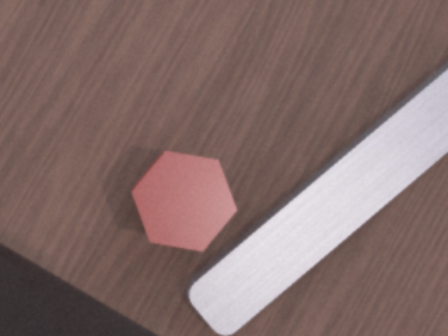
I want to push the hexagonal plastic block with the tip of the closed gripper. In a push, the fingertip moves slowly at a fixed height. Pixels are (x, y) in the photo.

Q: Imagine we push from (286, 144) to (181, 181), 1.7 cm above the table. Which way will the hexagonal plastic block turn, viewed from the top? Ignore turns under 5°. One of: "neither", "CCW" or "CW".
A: CCW
